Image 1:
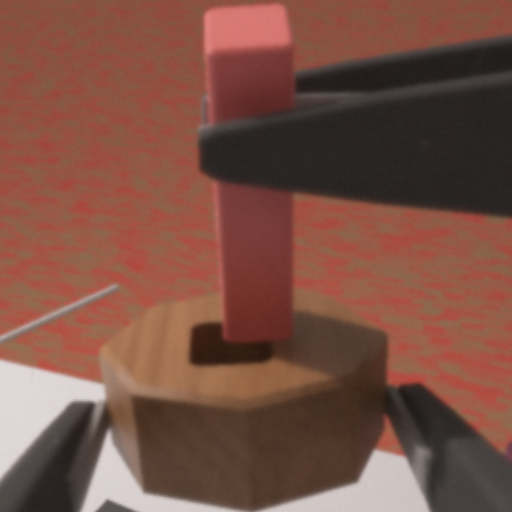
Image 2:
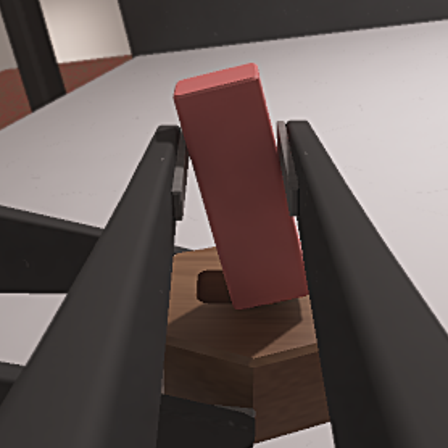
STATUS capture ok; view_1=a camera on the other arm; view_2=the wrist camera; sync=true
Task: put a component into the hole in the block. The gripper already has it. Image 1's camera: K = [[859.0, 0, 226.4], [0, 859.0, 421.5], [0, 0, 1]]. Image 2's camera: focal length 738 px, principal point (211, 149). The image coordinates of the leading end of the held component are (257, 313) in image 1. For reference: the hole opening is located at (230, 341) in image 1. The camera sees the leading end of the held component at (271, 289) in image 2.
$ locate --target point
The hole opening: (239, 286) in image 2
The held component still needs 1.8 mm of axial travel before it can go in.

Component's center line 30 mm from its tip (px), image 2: (229, 133)
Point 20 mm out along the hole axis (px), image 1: (222, 197)
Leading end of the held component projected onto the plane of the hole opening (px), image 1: (257, 325)

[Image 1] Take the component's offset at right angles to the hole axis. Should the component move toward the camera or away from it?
toward

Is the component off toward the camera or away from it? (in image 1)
away
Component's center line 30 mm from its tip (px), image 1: (250, 109)
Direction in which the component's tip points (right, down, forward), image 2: [0.25, 0.91, 0.34]
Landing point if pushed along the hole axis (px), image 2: (270, 298)

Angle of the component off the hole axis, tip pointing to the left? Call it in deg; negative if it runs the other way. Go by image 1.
+0.2

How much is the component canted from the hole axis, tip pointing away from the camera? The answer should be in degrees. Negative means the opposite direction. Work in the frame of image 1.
+14.8

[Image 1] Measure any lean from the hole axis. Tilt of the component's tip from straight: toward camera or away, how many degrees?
Away, 14.8°
